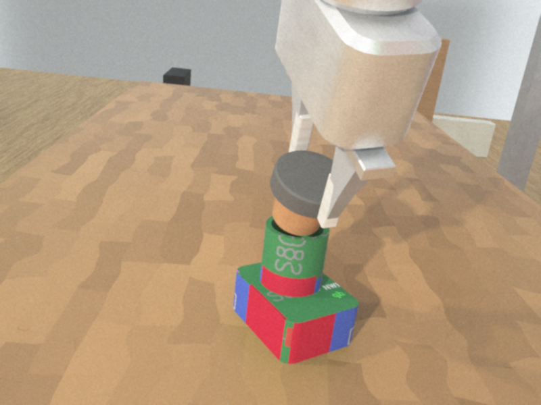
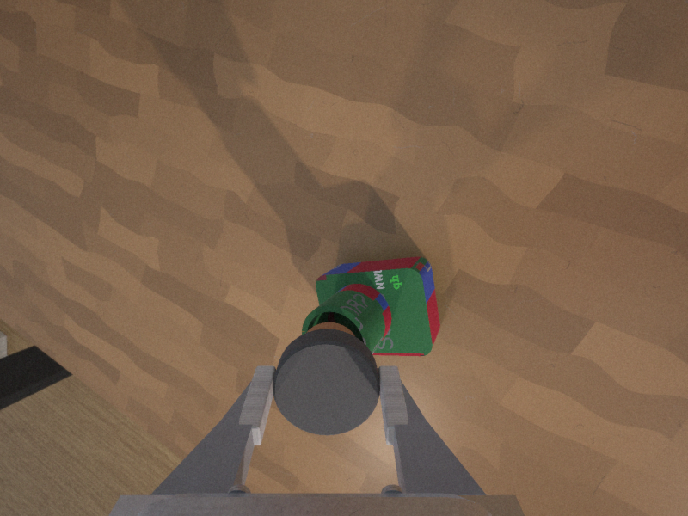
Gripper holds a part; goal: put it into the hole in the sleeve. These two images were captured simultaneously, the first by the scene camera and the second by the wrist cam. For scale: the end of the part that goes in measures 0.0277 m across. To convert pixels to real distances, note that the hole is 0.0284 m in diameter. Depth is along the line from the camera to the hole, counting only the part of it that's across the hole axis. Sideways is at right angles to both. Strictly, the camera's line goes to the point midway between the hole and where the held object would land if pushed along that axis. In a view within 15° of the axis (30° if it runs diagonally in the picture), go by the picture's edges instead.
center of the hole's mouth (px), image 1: [297, 226]
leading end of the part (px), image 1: [296, 216]
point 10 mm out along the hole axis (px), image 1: [300, 208]
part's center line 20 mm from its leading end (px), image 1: [307, 189]
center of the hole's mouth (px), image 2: [334, 341]
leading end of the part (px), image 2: [329, 349]
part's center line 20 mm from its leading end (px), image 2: [327, 375]
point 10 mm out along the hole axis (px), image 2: [324, 351]
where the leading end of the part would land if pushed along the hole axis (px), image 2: [334, 344]
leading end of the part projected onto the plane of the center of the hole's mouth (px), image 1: [295, 226]
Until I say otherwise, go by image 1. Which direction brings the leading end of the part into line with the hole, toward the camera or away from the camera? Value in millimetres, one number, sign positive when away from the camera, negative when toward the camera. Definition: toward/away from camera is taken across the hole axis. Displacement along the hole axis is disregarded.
+0.6
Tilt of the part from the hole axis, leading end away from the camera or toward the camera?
away
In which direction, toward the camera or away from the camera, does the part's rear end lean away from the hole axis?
toward
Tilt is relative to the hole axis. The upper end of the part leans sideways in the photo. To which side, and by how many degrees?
Right, 10°
